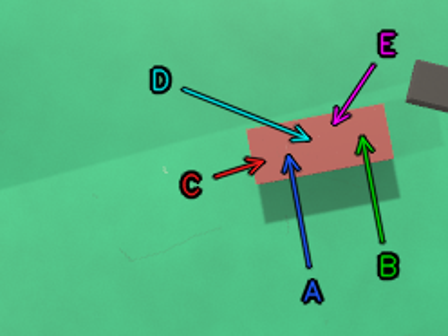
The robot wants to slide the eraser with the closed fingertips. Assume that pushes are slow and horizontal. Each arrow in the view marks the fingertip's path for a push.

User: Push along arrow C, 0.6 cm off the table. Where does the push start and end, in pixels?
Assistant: From [215, 176] to [262, 161]

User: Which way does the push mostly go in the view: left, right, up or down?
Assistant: right

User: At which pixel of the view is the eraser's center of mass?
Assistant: [320, 144]

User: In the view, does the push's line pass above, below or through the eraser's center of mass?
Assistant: Through it

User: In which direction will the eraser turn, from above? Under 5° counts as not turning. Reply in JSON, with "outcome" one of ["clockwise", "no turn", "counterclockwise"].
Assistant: {"outcome": "no turn"}
